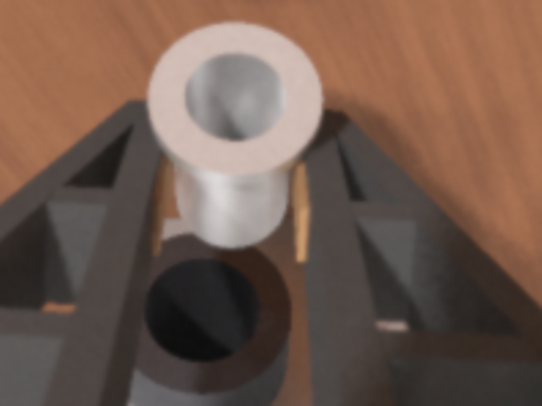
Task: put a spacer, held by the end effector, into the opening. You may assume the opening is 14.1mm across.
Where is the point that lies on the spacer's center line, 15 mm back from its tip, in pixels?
(234, 128)
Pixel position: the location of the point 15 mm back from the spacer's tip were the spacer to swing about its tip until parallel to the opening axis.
(234, 106)
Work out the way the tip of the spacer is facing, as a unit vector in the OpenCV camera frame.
[-0.01, 0.57, 0.82]
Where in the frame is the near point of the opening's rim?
(200, 362)
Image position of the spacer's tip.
(231, 194)
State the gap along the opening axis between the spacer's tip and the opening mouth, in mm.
23
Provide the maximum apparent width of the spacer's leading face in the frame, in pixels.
111
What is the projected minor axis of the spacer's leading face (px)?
101
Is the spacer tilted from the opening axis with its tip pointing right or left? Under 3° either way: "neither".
neither
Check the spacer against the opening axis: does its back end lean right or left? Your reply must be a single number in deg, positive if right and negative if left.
0
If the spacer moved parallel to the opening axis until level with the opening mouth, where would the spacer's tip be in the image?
(228, 306)
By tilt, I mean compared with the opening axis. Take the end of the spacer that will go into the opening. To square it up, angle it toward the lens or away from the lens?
Toward the lens
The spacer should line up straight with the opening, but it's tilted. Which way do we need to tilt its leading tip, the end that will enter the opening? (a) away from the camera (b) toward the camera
b
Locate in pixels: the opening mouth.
(201, 308)
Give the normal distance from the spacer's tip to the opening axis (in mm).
3
